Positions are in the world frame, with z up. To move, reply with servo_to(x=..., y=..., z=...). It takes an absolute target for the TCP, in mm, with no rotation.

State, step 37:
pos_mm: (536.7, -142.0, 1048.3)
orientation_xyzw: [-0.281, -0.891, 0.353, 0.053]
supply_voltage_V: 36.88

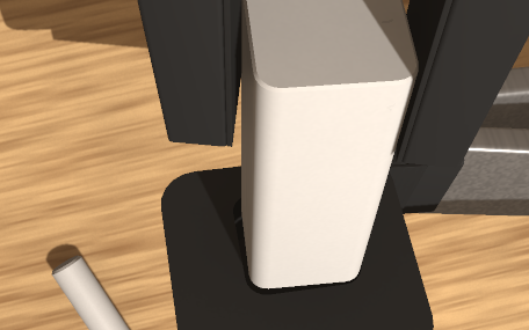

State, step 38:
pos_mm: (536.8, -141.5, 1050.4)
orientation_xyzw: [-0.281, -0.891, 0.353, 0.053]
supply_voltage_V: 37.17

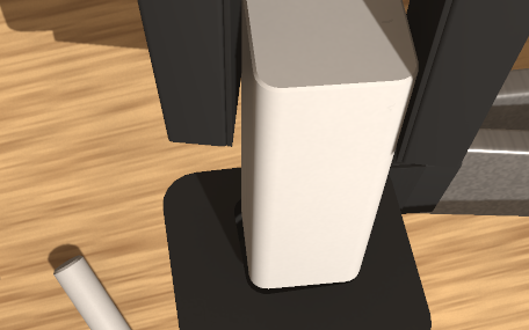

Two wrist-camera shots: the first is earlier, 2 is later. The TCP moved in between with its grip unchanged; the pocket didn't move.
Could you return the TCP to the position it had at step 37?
servo_to(x=536.7, y=-142.0, z=1048.3)

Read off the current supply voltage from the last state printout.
37.17 V
